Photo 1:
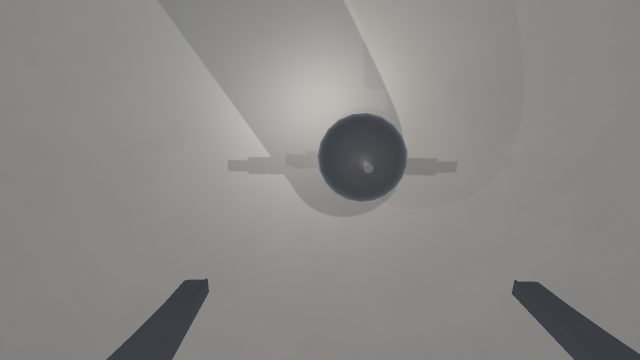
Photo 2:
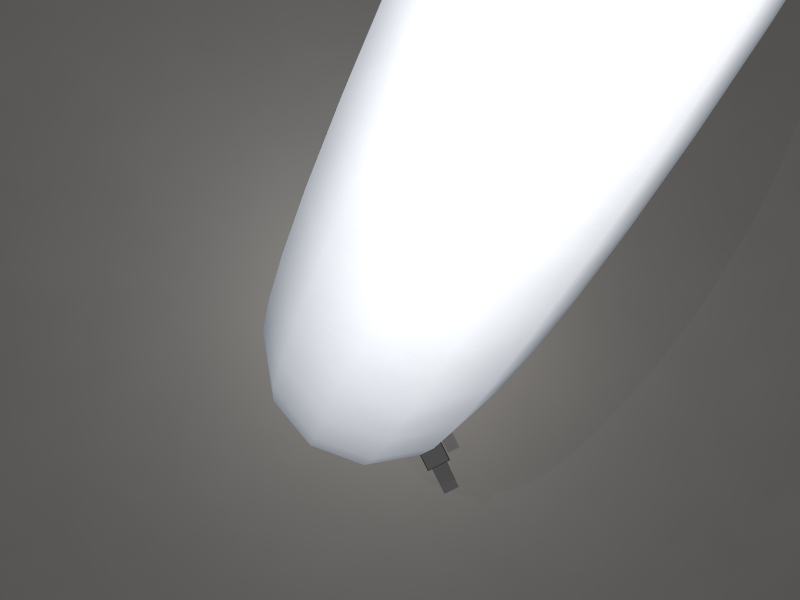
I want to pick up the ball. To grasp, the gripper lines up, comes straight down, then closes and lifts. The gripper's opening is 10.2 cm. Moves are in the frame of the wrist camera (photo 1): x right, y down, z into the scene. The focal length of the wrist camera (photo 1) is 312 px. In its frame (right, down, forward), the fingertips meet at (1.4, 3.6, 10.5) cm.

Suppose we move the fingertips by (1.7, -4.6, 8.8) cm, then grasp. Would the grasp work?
No
